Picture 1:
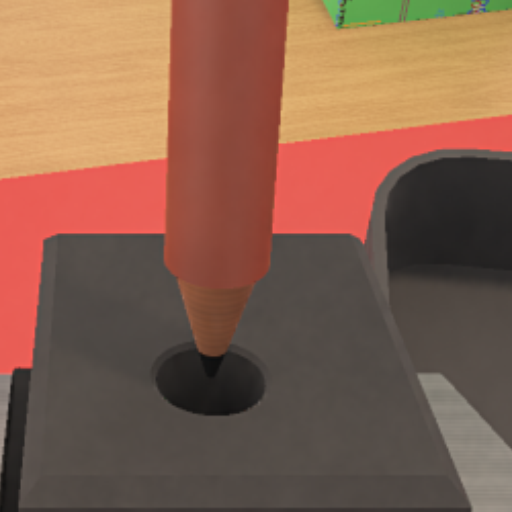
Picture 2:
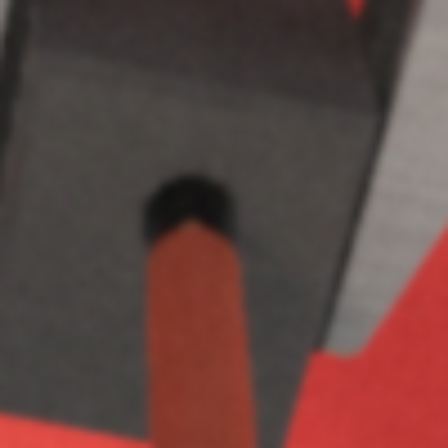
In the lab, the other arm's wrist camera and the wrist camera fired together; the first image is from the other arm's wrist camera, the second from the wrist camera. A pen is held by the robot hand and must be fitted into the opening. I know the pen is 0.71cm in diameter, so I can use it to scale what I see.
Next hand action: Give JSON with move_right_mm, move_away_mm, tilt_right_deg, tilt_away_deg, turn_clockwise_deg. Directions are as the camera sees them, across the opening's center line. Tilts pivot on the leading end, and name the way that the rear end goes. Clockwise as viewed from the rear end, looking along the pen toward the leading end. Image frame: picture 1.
{"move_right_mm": 0.0, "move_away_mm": 0.0, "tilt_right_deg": 0, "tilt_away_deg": 0, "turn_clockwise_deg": 0}
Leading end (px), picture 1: [210, 374]
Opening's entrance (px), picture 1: [210, 376]
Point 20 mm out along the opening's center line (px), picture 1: [223, 119]
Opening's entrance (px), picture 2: [190, 222]
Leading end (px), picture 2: [190, 223]
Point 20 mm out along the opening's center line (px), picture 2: [196, 329]
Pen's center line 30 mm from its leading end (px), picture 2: [199, 392]
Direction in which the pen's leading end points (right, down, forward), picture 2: [0.01, -0.54, 0.84]
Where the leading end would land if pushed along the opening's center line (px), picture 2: [190, 222]
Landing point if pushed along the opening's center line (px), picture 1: [210, 376]
